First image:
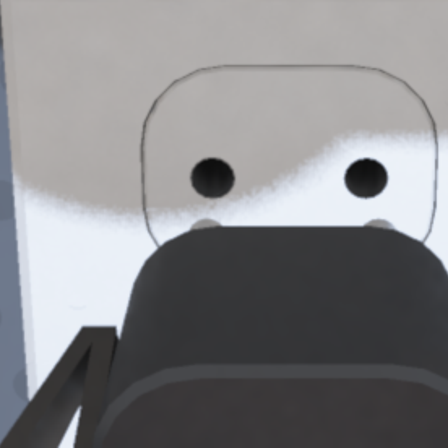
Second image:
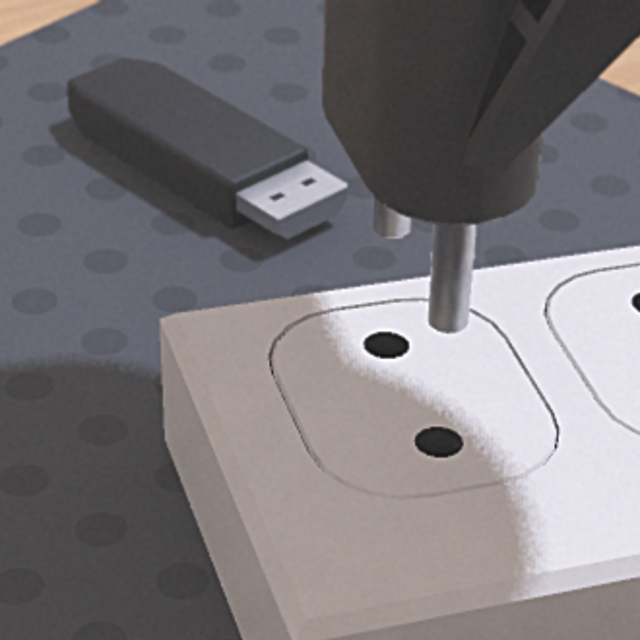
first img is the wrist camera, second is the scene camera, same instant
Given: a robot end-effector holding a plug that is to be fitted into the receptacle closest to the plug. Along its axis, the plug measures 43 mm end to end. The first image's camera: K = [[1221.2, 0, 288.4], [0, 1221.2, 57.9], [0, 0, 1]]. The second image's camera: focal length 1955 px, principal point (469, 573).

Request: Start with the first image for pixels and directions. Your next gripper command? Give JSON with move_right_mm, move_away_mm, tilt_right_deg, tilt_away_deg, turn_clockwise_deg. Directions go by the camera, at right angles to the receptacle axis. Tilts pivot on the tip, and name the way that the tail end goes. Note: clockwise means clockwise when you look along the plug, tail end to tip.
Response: {"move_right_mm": -0.4, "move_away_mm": -0.1, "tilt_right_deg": 0, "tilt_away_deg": 0, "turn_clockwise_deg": 0}
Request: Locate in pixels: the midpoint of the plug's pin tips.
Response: (292, 234)
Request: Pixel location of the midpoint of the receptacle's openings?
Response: (289, 178)
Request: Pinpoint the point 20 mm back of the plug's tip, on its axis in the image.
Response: (293, 324)
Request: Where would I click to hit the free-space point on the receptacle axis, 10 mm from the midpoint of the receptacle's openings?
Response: (289, 211)
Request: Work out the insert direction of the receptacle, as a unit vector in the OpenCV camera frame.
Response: [0.00, -0.30, 0.96]
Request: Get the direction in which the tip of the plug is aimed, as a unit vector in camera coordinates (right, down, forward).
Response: [0.00, -0.30, 0.96]
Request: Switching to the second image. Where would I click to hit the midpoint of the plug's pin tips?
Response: (419, 276)
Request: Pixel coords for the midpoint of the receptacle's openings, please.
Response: (411, 392)
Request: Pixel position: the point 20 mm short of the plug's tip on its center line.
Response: (429, 115)
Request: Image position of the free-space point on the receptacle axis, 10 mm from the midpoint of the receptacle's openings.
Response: (416, 321)
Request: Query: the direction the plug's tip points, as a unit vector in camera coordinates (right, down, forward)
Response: [-0.07, 0.74, 0.67]
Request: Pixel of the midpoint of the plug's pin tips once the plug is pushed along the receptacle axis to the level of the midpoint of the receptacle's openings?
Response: (411, 389)
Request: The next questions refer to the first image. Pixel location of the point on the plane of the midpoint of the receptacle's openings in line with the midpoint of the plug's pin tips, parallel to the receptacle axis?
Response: (292, 179)
